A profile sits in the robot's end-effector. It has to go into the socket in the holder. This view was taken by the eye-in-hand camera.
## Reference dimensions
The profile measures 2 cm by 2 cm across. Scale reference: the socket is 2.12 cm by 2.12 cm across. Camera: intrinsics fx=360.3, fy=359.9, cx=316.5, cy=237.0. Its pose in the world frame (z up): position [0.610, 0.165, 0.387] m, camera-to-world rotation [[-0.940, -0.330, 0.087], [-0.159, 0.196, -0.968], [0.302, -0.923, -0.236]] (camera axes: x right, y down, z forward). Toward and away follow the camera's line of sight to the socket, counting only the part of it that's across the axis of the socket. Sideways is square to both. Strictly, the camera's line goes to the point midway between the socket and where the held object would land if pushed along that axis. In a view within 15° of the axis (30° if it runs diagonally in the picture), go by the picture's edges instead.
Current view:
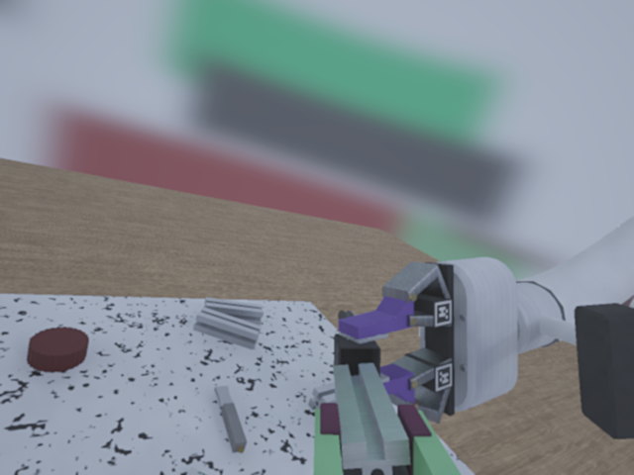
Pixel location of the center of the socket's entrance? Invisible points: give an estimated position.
(359, 367)
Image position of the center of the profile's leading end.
(354, 384)
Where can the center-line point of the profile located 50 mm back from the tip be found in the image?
(368, 438)
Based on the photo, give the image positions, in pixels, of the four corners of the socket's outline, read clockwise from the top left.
(341, 349), (378, 349), (378, 386), (340, 386)
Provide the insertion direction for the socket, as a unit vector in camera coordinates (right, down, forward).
[-0.05, -0.01, 1.00]
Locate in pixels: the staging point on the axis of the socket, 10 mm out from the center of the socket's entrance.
(362, 375)
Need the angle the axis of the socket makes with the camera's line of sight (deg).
23°
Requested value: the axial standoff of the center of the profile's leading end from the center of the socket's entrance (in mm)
22.8 mm
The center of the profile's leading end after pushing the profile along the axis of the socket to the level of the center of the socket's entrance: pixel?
(348, 367)
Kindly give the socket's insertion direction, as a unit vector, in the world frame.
[0.14, -0.96, -0.24]
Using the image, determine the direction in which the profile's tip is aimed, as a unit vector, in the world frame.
[0.07, -0.96, -0.26]
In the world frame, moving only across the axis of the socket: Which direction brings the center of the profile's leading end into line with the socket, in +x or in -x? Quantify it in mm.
-x, 6.1 mm
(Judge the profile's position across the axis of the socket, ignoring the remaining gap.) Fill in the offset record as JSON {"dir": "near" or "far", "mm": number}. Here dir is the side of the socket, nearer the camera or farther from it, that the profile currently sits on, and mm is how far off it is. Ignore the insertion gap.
{"dir": "near", "mm": 2.8}
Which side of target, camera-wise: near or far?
Near.
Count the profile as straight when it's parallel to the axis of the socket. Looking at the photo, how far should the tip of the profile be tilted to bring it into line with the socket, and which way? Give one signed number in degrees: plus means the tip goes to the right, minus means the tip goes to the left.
-2°
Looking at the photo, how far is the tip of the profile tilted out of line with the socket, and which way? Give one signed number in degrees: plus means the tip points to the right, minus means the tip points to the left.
2°
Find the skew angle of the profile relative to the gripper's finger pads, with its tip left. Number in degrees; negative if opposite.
0
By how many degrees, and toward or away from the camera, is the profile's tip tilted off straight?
3 degrees, away from the camera.
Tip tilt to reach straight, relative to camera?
3° toward the camera.
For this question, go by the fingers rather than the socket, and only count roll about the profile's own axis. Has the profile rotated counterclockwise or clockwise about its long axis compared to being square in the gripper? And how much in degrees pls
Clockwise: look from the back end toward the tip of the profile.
counterclockwise, 5°
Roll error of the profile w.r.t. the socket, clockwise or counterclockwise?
counterclockwise
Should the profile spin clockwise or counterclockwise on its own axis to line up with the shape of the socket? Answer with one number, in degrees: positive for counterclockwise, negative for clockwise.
-5
